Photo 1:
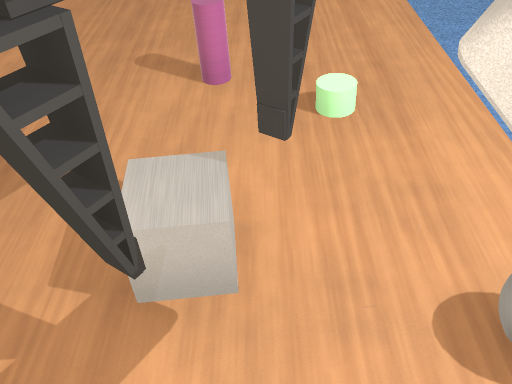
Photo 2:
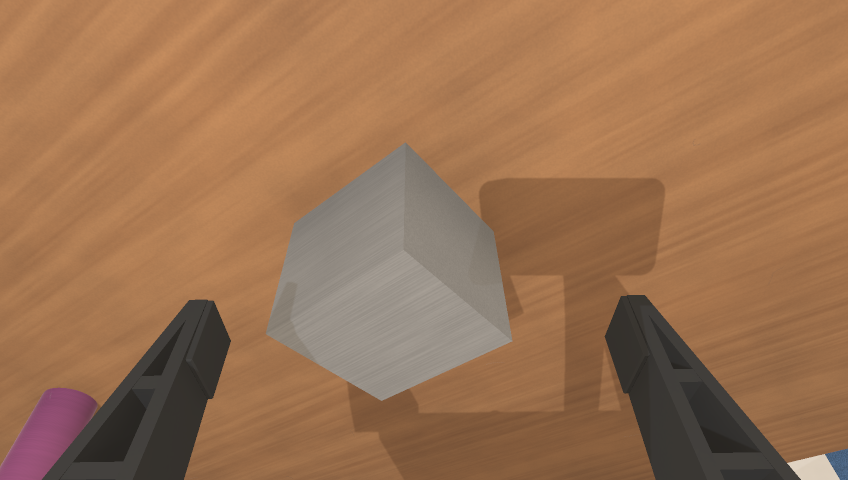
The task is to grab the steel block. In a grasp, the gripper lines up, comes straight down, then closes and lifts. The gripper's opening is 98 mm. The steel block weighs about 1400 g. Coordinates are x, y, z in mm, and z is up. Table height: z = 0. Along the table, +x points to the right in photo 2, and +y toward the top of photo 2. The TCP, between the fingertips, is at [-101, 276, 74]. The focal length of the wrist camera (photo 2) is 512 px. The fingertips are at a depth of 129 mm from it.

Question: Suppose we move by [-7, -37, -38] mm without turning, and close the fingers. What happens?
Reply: It's held firmly, and lifts cleanly.

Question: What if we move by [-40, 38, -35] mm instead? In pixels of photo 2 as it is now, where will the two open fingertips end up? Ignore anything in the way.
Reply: [56, 114] and [450, 112]

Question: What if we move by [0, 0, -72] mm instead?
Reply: [278, 158] and [554, 156]

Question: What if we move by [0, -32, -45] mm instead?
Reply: [281, 276] and [554, 274]
